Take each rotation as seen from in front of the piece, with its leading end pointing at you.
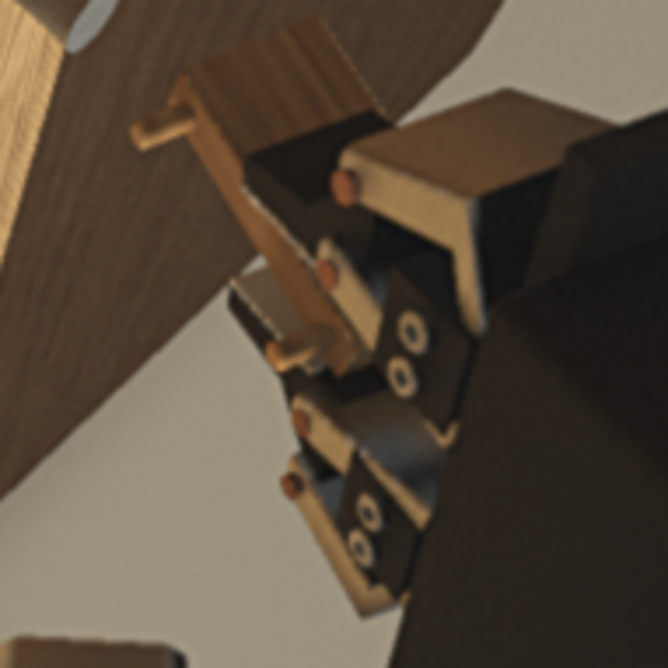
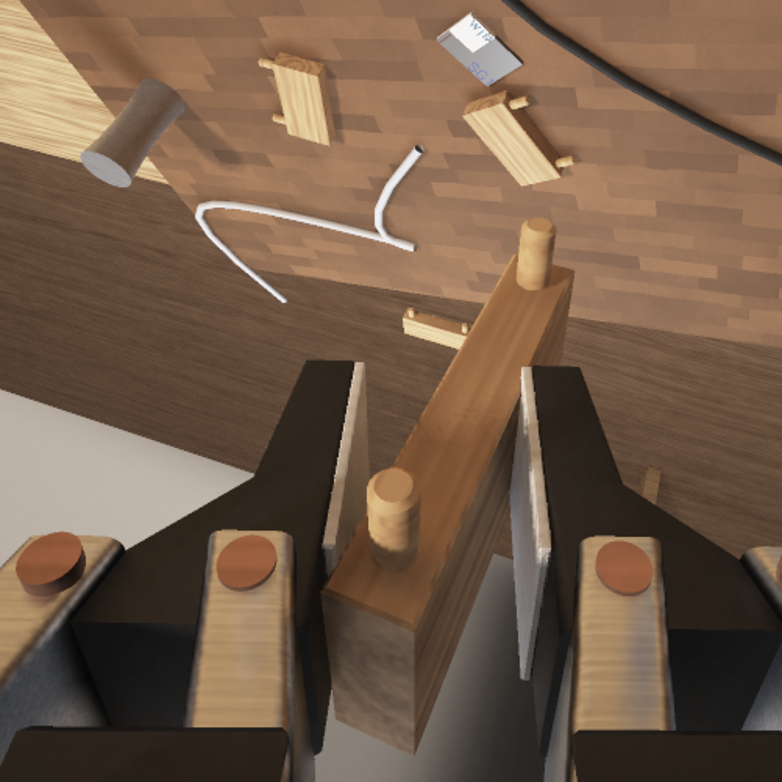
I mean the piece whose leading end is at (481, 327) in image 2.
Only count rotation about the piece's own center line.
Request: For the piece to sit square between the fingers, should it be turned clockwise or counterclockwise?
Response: counterclockwise
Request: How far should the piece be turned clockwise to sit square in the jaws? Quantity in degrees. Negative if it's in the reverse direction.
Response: -21
